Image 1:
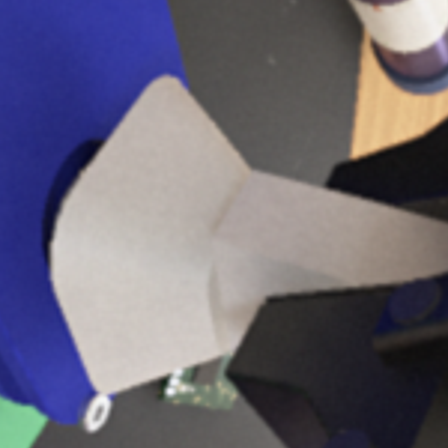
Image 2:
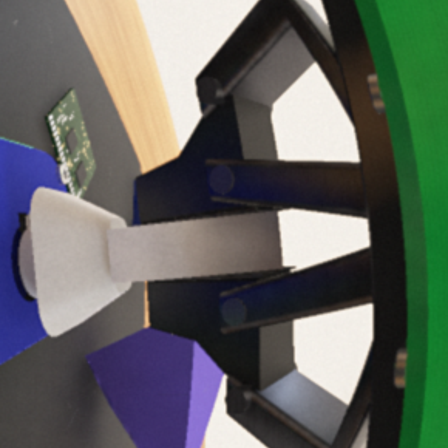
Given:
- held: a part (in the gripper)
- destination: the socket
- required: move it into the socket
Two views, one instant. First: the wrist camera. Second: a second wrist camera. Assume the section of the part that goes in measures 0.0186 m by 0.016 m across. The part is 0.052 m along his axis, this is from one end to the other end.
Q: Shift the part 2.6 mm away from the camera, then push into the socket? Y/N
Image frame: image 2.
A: No. That move goes the wrong way. Roll the part 2° counterclockwise, as seen from its tail end. Shift the part 2.6 mm toward the camera. Then slide it straight in.
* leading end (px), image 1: (89, 225)
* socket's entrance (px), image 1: (83, 209)
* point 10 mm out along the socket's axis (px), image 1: (158, 231)
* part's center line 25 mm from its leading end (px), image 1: (285, 285)
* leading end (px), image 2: (33, 262)
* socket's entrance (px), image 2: (28, 263)
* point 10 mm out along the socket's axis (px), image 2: (71, 259)
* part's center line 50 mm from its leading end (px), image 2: (266, 240)
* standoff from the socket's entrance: 0.2 mm
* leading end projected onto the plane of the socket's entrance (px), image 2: (33, 262)
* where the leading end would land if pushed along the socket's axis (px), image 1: (88, 224)
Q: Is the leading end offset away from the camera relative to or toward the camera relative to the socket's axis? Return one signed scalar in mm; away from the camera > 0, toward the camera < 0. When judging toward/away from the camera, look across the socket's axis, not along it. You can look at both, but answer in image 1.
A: +2.1
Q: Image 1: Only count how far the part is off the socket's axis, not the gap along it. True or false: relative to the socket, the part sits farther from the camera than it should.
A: True
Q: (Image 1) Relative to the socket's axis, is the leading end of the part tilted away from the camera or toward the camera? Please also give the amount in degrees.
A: 0°
